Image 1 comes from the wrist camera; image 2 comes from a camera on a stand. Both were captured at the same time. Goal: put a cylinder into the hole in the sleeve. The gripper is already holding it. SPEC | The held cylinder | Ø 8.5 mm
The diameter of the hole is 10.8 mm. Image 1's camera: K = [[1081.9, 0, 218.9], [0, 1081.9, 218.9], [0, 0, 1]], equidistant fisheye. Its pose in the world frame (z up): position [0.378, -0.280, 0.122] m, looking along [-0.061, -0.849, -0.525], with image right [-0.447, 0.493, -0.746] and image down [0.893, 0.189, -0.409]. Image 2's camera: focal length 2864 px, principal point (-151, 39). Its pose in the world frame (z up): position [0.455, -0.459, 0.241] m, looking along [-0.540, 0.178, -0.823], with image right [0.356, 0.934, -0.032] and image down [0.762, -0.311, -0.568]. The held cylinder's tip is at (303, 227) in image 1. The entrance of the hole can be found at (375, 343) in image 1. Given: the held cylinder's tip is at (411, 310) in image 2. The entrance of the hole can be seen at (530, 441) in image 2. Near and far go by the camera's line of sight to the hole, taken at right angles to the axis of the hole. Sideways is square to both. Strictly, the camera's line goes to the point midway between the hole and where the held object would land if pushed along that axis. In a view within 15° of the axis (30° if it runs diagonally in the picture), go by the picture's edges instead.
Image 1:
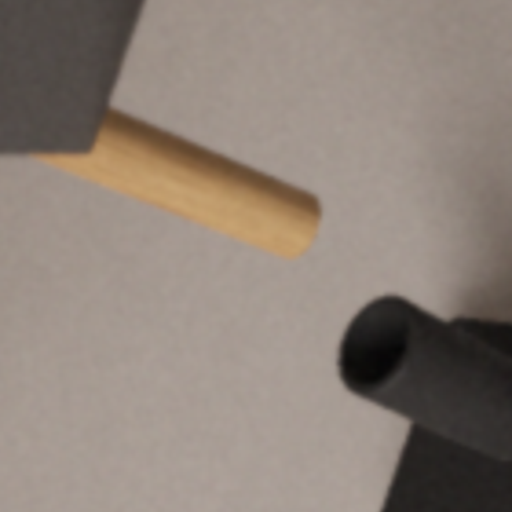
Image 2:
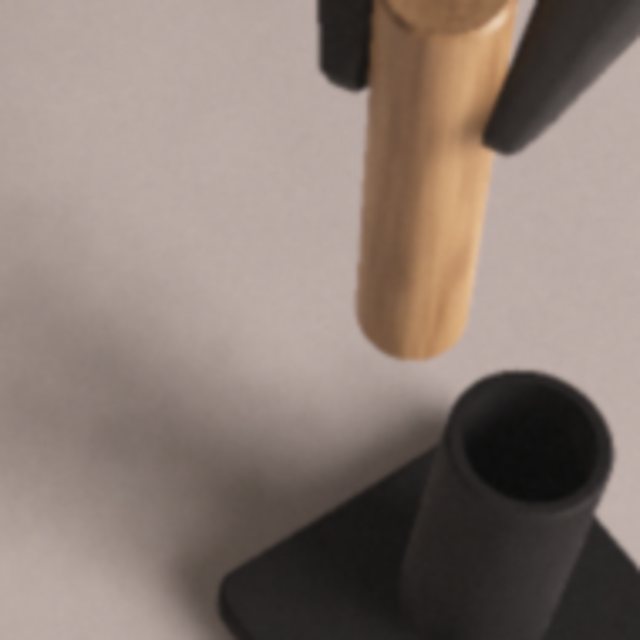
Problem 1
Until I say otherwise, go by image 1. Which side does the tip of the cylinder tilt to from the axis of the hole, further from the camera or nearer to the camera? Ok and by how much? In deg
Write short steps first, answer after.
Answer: If it were straight, the cylinder would be seen about 54° from end-on
It's seen about 62° from end-on
Its tail end leans 62 - 54 = 8° further from the camera, so its tip points nearer to the camera
Final answer: 8° nearer

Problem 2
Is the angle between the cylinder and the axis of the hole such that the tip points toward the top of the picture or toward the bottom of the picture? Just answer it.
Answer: Up

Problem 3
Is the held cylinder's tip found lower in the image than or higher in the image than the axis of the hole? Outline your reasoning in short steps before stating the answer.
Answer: Tip at (303, 227), hole at (375, 343)
Gap along the axis ≈ 11.9 mm
Pushed straight in, it lands at (368, 265)
Its miss has a component of 65.6 px toward the top of the picture
Scale that way ≈ 8.01 px/mm
Offset = 65.6 / 8.01 = 8.2 mm
Final answer: Higher

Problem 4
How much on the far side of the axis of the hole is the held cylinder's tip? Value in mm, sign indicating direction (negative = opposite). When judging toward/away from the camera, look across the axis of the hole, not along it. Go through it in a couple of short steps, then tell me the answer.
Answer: Image 1: tip at (303, 227), hole at (375, 343)
Image 2: tip at (411, 310), hole at (530, 441)
Let g be the gap along the axis, d the offset away from image 1's camera, and s the offset downward in image 1
s ≈ -8.2 mm
In image 1 it looks 14.2 mm out along the axis: 0.74 g + 0.67 d + 0.03 s = 14.2
In image 2 it looks 6.2 mm out along the axis: 0.48 g - 0.58 d - 0.66 s = 6.2
Solving: g = 11.9 mm, d = 8.5 mm
Final answer: 8.5
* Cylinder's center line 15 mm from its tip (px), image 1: (196, 183)
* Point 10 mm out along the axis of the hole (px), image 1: (318, 314)
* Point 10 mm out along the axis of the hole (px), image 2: (551, 382)
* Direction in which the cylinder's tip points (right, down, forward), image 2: [0.14, 0.44, 0.89]
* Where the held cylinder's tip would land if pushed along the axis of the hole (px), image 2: (392, 383)
